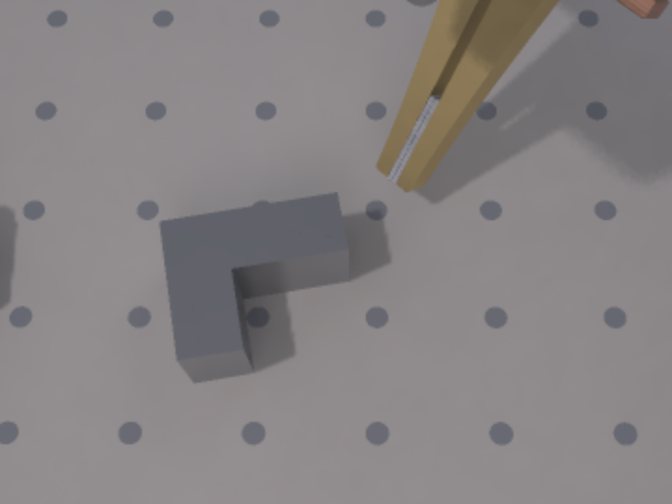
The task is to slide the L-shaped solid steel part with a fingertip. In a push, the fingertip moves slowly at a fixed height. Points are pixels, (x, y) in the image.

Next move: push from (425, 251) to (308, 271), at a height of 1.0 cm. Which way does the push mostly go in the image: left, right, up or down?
left

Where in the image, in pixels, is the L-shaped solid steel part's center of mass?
(243, 276)

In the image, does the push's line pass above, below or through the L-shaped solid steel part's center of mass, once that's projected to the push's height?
Through it

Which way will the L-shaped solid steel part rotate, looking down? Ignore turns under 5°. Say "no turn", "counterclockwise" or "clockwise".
no turn
